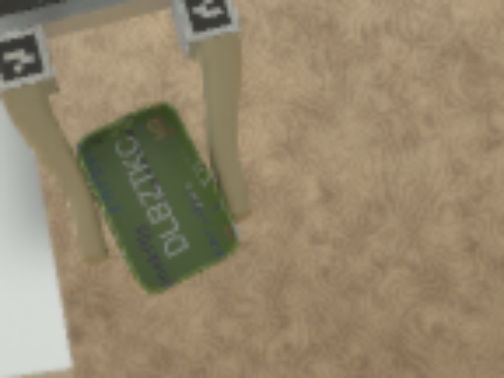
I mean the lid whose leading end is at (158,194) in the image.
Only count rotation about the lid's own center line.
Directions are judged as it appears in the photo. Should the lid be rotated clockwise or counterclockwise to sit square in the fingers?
clockwise
